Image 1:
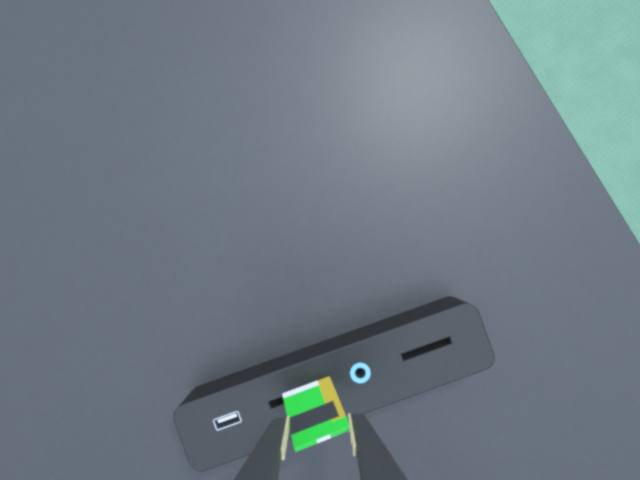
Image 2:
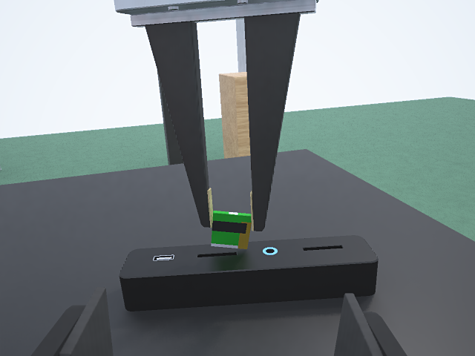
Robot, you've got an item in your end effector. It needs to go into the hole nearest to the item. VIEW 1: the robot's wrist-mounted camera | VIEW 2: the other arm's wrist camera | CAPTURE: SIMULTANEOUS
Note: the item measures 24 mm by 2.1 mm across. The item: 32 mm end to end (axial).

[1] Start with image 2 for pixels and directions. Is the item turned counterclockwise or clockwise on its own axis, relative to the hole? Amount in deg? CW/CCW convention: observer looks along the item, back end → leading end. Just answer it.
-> 3.9° clockwise
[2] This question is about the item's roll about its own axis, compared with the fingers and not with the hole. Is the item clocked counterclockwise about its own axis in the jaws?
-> Yes
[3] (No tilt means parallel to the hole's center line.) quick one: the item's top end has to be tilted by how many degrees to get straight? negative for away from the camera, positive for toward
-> -22.2°
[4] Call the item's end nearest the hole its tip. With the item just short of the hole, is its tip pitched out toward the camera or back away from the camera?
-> Back away from the camera
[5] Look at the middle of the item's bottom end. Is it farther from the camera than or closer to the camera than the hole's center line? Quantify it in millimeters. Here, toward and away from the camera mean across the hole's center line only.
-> 3 mm farther
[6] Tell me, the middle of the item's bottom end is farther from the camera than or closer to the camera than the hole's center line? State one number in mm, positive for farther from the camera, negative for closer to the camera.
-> +3
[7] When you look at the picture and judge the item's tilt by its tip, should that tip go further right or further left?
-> The tip should go further right.
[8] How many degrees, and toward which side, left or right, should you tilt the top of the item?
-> 6.1 degrees, left
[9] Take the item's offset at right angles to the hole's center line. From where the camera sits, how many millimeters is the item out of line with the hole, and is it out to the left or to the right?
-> 8 mm, to the right
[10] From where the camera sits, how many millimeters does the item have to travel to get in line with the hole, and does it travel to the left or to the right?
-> 8 mm, to the left
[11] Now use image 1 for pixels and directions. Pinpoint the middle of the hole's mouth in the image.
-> (293, 396)
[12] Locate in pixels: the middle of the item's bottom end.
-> (306, 386)
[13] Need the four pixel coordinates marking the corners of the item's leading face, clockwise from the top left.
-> (282, 393), (329, 376), (330, 379), (283, 396)
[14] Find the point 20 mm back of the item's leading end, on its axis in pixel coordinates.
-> (316, 417)
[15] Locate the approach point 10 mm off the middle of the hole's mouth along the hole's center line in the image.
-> (292, 405)
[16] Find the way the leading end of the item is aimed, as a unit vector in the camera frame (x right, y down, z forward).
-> [-0.24, -0.31, 0.92]
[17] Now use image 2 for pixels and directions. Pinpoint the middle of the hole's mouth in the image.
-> (217, 254)
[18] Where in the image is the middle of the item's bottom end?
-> (229, 246)
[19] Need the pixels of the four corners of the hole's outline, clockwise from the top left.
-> (197, 254), (236, 251), (236, 254), (197, 257)
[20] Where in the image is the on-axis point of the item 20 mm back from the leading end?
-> (231, 226)
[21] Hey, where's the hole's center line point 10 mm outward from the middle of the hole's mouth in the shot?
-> (215, 240)
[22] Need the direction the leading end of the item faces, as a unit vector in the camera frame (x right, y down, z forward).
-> [-0.09, 0.75, 0.65]
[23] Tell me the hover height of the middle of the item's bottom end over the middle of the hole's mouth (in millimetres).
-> 3
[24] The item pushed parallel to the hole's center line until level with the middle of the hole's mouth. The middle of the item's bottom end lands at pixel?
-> (229, 250)
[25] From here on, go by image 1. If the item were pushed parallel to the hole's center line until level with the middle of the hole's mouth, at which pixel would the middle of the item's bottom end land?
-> (306, 383)
